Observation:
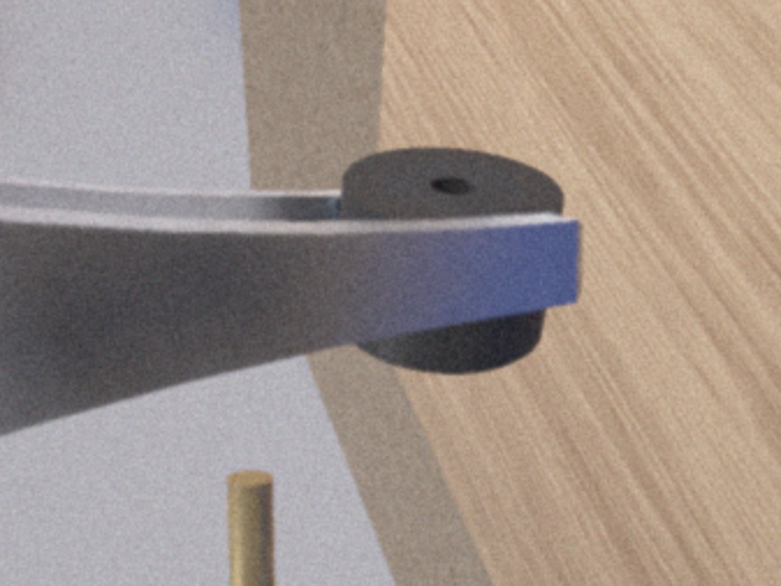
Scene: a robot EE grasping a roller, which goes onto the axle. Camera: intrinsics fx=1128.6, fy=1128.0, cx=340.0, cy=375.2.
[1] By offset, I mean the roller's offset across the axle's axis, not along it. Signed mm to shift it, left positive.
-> 24.3 mm
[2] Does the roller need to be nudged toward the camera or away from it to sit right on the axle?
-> Toward it
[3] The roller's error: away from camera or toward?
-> Away from the camera.
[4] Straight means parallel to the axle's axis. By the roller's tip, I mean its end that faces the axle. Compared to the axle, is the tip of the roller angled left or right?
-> Left.
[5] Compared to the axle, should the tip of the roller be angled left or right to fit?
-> Right.
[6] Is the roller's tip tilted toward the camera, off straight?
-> No.
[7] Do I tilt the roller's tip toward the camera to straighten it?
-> Yes.
